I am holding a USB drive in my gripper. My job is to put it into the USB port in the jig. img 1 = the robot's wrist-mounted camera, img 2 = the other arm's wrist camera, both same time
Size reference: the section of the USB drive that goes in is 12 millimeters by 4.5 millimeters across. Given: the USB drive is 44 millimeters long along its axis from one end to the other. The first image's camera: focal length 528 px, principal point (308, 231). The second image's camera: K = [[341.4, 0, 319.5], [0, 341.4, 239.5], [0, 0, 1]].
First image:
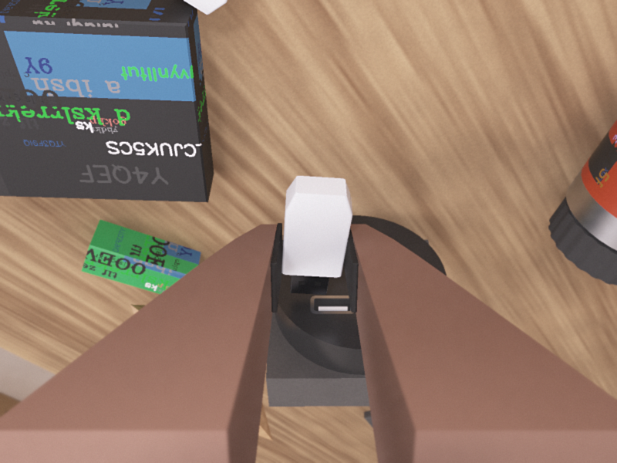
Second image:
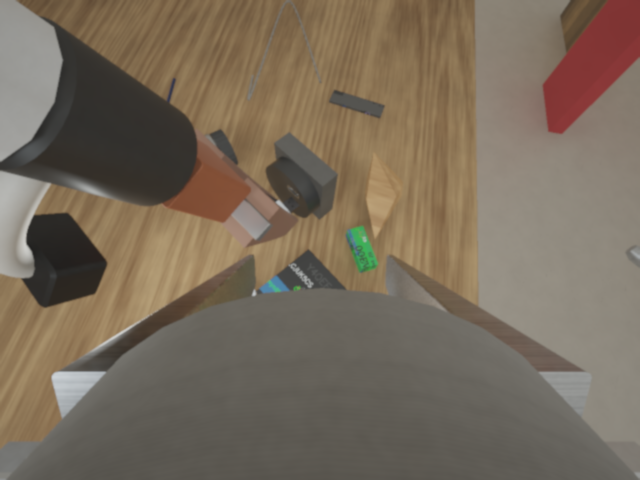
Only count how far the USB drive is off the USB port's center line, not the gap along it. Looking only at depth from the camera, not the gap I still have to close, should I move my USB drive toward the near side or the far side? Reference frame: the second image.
Toward the far side.

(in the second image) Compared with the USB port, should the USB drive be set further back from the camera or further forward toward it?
Further back

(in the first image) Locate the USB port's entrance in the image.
(332, 304)

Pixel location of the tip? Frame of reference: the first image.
(308, 289)

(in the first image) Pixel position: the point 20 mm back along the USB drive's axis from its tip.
(313, 247)

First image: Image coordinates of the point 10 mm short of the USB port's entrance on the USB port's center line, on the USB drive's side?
(334, 285)

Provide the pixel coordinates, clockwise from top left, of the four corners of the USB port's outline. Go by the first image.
(313, 298), (351, 298), (352, 310), (314, 311)

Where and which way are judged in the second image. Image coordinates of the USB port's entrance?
(293, 191)

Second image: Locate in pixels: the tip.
(295, 202)

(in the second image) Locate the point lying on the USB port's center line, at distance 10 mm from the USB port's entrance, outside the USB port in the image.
(285, 198)

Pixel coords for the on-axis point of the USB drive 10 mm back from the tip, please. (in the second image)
(287, 208)

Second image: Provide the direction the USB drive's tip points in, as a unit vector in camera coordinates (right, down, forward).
[0.77, -0.57, 0.29]

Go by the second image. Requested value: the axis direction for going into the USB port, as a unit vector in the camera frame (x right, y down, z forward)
[0.71, -0.63, 0.31]

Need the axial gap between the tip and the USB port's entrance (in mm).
4

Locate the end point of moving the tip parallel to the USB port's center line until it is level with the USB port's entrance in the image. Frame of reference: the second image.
(299, 199)

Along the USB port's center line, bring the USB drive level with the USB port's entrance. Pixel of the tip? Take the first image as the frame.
(308, 297)
